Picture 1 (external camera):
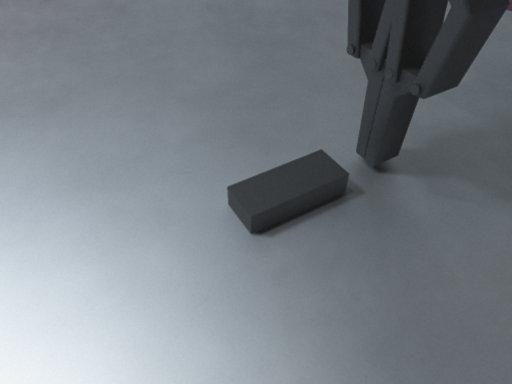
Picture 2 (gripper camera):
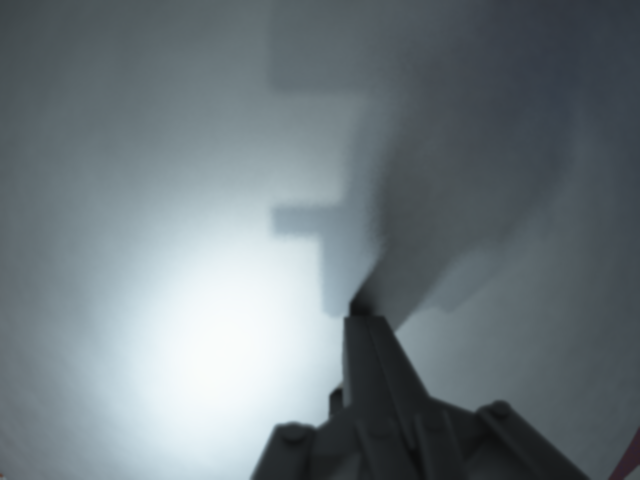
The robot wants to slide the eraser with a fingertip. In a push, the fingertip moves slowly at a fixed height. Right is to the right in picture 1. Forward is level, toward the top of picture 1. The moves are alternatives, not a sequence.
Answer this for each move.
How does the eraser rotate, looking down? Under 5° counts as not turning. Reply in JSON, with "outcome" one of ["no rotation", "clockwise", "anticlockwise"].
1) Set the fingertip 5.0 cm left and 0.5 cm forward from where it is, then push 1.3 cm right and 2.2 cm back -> {"outcome": "clockwise"}
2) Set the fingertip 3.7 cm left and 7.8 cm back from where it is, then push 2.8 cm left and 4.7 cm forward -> {"outcome": "clockwise"}
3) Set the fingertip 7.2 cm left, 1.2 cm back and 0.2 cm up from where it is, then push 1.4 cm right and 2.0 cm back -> {"outcome": "anticlockwise"}
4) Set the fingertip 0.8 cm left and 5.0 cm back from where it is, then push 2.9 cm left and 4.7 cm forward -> {"outcome": "anticlockwise"}
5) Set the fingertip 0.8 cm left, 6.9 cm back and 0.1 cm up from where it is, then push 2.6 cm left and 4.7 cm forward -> {"outcome": "anticlockwise"}
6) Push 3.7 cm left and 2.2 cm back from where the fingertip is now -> {"outcome": "no rotation"}
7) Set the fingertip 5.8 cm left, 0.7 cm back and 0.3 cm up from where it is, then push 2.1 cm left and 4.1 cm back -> {"outcome": "anticlockwise"}
